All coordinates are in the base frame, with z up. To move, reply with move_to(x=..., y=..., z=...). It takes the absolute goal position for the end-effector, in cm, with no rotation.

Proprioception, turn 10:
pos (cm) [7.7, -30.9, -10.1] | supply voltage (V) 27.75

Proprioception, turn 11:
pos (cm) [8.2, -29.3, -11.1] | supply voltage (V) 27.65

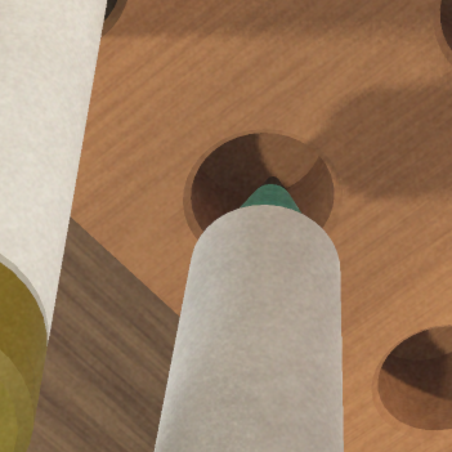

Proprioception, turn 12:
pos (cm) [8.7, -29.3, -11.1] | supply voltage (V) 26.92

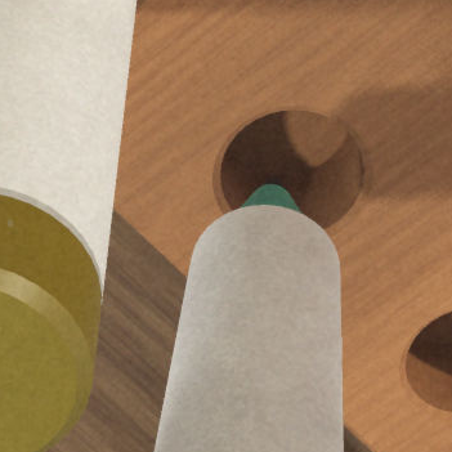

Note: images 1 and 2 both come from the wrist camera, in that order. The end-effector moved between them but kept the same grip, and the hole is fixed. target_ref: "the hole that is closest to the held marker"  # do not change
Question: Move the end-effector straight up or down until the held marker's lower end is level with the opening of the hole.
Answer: move_to(x=8.7, y=-29.3, z=-12.0)
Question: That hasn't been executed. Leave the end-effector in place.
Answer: move_to(x=8.7, y=-29.3, z=-11.1)
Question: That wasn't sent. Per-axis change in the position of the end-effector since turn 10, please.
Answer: [1.0, 1.6, -1.0]
